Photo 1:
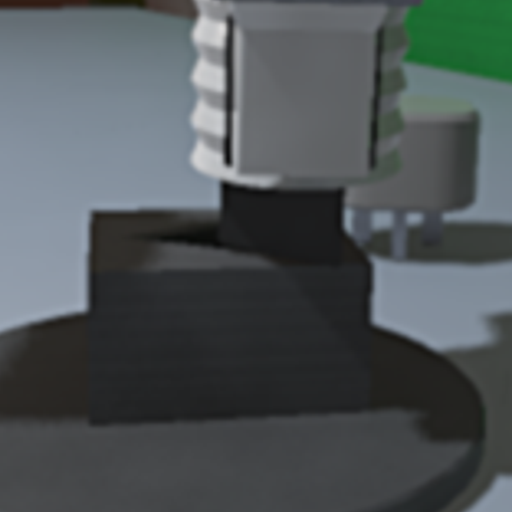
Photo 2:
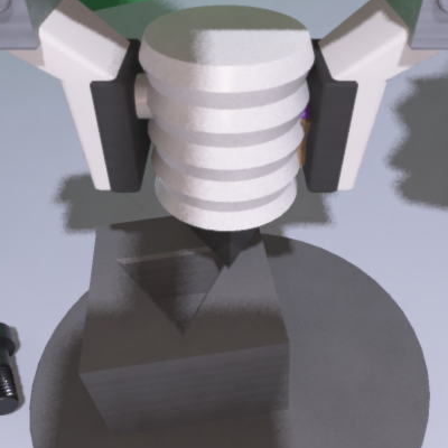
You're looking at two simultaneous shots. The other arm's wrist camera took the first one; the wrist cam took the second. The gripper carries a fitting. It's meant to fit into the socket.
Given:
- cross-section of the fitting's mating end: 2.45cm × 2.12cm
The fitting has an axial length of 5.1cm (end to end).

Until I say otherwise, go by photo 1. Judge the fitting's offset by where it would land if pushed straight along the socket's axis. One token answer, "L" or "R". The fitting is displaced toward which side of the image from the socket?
R
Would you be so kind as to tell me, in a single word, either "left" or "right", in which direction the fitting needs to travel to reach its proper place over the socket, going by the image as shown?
left
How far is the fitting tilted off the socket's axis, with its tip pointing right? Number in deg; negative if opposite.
-1
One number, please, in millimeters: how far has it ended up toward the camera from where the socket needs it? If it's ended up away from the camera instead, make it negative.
+11.7 mm
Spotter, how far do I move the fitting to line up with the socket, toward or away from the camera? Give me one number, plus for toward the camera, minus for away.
-11.7 mm
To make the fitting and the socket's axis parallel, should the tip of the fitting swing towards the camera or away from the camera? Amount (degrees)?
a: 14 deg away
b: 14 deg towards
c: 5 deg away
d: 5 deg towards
d
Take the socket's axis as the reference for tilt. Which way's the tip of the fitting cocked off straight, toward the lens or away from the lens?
Away
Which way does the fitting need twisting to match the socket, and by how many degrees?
Counterclockwise, 2°
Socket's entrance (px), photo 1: (221, 234)
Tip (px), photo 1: (294, 245)
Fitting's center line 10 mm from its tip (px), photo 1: (296, 194)
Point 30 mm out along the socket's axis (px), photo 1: (222, 83)
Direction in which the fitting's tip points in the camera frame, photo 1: [-0.04, 0.96, 0.28]
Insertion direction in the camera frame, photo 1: [-0.02, 0.98, 0.19]
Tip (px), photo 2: (225, 233)
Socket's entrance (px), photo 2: (179, 275)
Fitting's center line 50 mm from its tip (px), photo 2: (226, 35)
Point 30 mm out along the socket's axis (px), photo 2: (156, 174)
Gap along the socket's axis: 1.2 mm
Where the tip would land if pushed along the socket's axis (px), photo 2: (226, 237)
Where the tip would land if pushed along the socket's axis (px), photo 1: (294, 251)
